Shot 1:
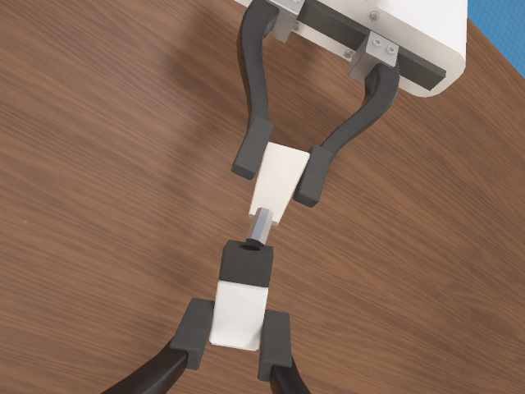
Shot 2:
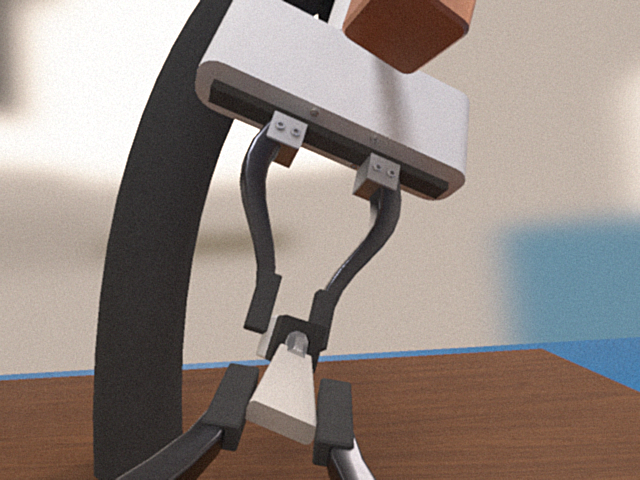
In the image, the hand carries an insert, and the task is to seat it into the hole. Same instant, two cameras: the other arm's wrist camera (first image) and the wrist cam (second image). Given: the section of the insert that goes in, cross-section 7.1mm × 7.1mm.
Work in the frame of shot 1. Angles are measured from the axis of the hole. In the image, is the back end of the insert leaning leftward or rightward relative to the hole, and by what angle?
Rightward, 10.3°
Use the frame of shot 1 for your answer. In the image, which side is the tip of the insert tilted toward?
Left
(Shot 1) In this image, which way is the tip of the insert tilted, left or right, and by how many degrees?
Left, 10.3 degrees
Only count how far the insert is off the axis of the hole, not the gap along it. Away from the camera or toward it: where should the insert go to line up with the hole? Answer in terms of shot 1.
Away from it
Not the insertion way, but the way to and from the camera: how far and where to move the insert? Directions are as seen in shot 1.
0.9 mm farther from the camera
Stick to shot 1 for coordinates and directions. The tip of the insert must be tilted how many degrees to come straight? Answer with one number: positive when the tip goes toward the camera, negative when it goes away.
-31.7°
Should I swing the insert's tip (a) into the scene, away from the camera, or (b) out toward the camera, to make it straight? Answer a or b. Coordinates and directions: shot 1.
a
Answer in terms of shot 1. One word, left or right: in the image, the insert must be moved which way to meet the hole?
left
